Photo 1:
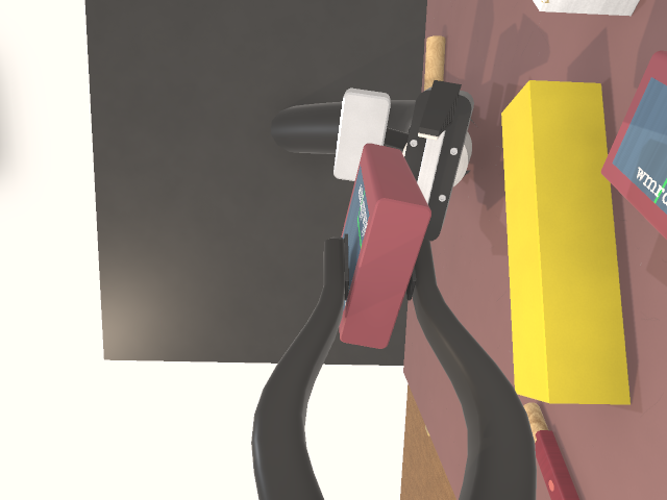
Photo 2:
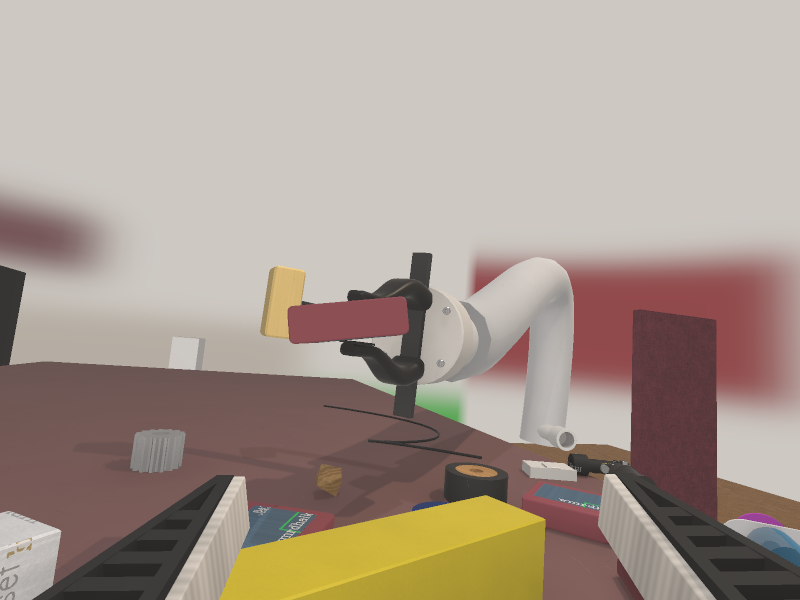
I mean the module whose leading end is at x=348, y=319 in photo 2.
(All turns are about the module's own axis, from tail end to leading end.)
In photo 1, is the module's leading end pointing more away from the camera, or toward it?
away
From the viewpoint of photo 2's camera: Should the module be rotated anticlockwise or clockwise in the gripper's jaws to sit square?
clockwise
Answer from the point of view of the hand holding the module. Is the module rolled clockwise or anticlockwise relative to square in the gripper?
clockwise
